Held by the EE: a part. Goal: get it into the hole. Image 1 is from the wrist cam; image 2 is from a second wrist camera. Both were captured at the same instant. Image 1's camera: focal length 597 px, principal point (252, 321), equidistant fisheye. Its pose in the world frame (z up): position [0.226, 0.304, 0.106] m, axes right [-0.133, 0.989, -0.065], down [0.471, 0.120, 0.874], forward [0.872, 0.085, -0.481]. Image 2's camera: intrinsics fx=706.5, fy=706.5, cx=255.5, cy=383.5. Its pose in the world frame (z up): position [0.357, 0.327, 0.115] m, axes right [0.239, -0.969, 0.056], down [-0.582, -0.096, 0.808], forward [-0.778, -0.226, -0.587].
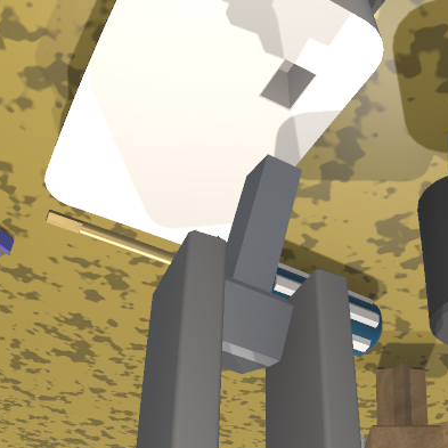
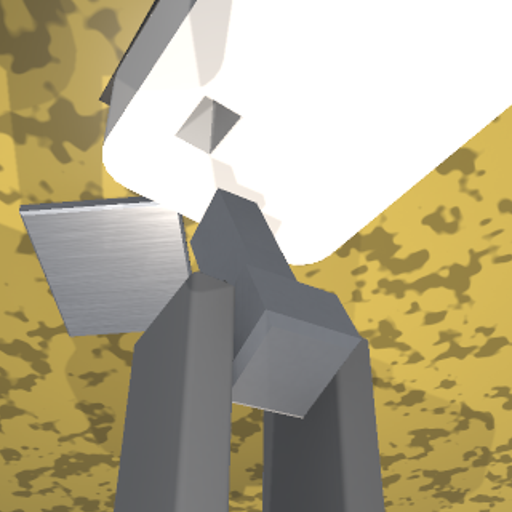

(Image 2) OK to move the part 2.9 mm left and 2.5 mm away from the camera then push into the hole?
No. Tilt the part's back end 14° left and 17° away from the camera, pivoting on its tip. Turn it 4° clockwise, as seen from its back end. Then make that move, and slide it straight in.
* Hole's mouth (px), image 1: (287, 85)
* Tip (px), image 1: (273, 173)
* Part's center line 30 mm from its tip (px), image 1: (224, 352)
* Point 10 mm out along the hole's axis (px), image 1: (289, 117)
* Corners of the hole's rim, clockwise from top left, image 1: (285, 59), (316, 75), (289, 109), (260, 95)
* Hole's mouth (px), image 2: (207, 127)
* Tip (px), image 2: (222, 222)
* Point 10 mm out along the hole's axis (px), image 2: (204, 173)
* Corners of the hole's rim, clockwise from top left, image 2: (205, 96), (241, 117), (209, 155), (174, 136)
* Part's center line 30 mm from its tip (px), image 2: (285, 368)
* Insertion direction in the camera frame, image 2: [0.01, -0.86, 0.51]
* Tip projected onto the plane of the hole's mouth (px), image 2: (227, 115)
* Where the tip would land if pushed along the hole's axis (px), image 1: (271, 96)
